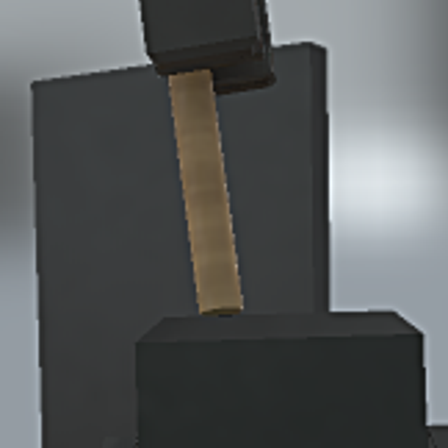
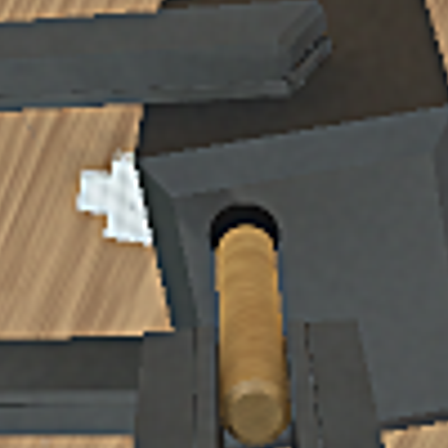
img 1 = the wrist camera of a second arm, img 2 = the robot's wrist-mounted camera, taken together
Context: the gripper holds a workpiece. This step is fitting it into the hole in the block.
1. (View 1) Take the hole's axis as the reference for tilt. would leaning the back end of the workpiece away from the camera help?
no
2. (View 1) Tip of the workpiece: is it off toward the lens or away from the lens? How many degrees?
Toward the lens, 3°
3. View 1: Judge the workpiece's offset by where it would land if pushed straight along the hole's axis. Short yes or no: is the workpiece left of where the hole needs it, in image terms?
No
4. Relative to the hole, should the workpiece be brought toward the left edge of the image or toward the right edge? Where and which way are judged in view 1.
It should be brought toward the left edge.
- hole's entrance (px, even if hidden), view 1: (210, 320)
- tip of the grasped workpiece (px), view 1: (222, 316)
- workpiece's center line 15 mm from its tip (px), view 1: (201, 164)
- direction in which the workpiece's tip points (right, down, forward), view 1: [0.14, 0.99, -0.07]
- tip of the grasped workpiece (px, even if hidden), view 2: (246, 251)
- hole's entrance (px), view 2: (244, 235)
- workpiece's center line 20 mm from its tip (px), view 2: (251, 343)
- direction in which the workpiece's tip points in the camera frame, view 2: [-0.07, -0.30, 0.95]
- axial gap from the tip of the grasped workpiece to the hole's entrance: 0.3 mm
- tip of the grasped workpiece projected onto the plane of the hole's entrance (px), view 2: (246, 249)
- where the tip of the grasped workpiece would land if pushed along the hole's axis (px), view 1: (222, 320)
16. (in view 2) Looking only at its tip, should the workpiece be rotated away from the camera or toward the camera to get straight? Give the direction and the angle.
Toward the camera, 6°
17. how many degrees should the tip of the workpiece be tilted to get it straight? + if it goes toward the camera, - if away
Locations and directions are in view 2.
+6°
